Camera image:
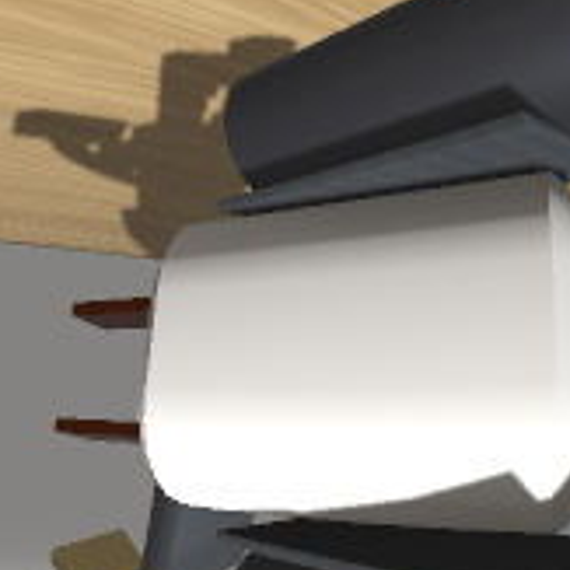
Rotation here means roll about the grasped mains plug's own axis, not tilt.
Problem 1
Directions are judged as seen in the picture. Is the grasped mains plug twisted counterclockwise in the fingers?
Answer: No

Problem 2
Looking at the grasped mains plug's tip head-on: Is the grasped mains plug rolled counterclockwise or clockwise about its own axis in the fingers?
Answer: Counterclockwise
